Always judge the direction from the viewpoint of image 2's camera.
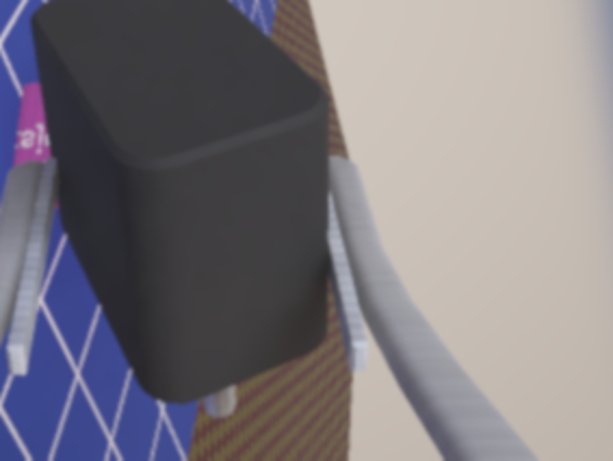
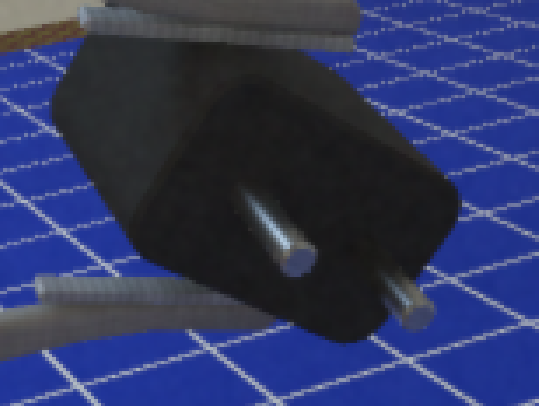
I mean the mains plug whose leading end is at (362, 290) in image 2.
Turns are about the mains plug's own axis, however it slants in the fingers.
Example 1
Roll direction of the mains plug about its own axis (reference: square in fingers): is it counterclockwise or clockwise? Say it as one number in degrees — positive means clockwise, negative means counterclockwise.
+23
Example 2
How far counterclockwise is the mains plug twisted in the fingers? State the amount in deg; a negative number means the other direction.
-23
